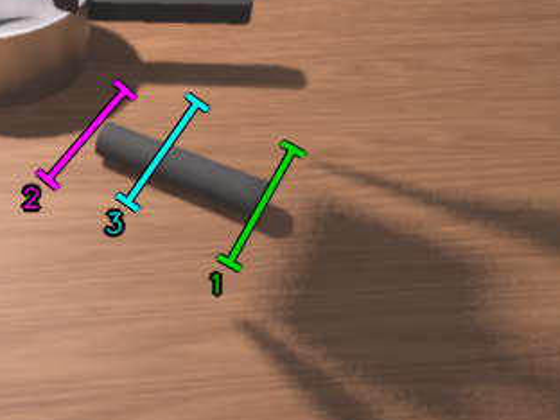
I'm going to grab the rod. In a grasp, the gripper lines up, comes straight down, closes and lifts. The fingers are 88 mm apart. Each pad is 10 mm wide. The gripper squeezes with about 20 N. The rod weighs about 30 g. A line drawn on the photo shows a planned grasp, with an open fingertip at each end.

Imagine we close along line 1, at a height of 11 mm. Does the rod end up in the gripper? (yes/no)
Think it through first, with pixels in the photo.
Open fingertips: (229, 262) and (293, 149)
Way in: clear.
The fingers overlap it by 10 mm from their tips.
Width at the pads: 20 mm
Once gripped, the pads press on it about 5° from head-on.
Weight: about 30 g
Center of mass: (179, 168), 47 mm horizontally from the middle of where it's gripped
The pads can hold that.
Answer: yes
